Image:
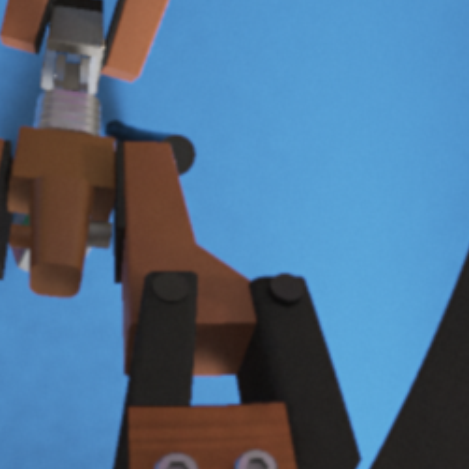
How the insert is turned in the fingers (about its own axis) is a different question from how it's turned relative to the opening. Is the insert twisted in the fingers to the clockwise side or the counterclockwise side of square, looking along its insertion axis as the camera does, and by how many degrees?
the clockwise side, 7 degrees
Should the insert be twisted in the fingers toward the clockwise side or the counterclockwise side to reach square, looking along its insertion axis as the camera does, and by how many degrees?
the counterclockwise side, 7 degrees
